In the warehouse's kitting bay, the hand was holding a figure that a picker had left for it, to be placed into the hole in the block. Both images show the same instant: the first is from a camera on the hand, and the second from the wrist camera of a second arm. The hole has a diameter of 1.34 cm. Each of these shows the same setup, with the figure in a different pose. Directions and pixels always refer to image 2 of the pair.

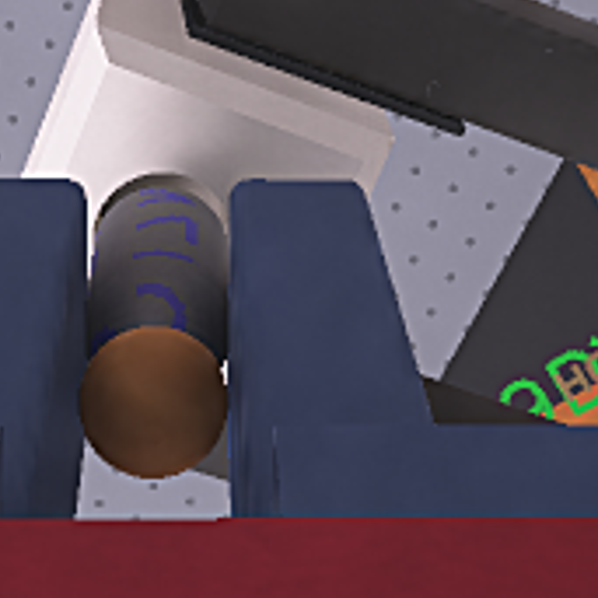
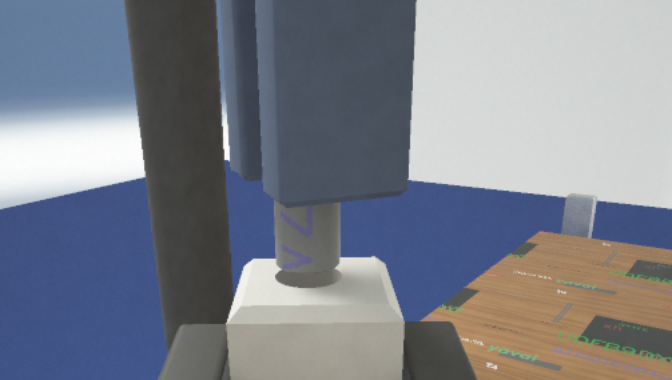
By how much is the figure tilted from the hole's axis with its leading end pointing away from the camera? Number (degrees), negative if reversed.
0
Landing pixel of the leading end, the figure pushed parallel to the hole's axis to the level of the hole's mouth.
(308, 275)
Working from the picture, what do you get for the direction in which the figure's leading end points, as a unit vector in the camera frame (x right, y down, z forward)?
[0.02, 0.93, 0.37]

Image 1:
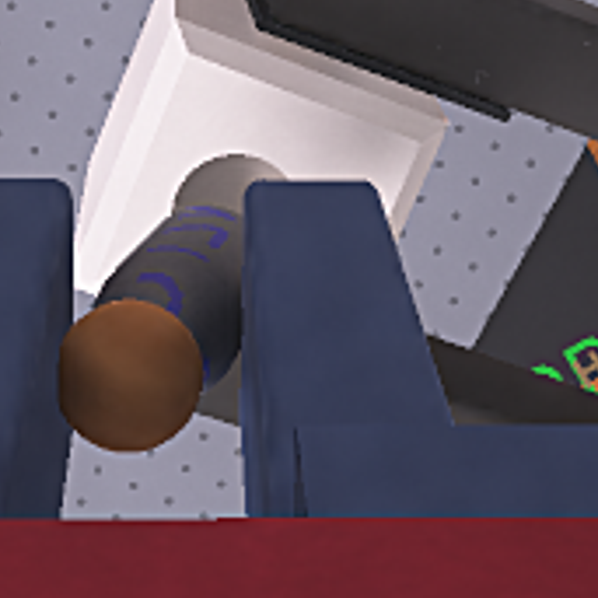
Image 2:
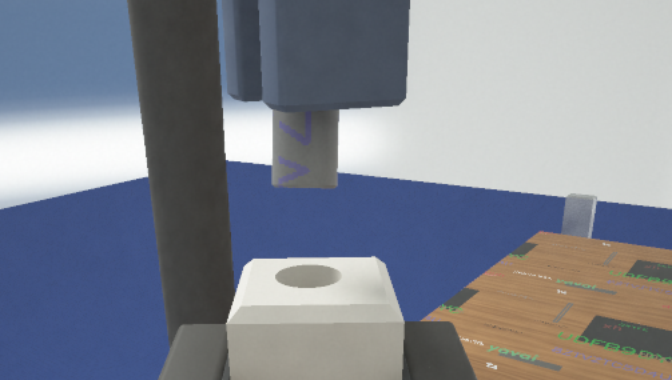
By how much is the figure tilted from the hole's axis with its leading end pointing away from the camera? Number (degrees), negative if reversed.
-13
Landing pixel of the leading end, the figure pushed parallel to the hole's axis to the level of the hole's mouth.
(306, 270)
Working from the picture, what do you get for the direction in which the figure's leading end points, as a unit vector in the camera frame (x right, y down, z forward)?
[-0.02, 0.99, 0.15]

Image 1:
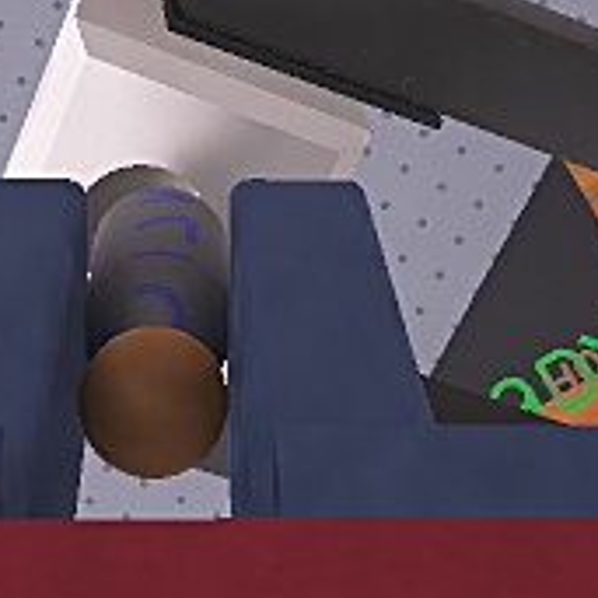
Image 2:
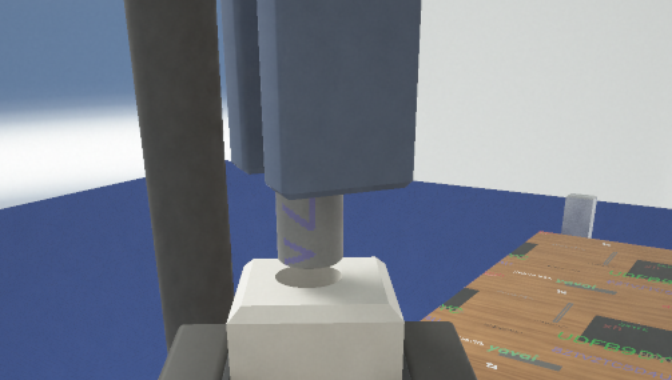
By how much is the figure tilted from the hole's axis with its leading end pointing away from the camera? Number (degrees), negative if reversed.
0
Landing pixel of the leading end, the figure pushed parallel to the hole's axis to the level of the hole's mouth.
(310, 279)
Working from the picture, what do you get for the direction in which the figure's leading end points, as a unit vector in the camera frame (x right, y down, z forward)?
[0.02, 0.93, 0.37]
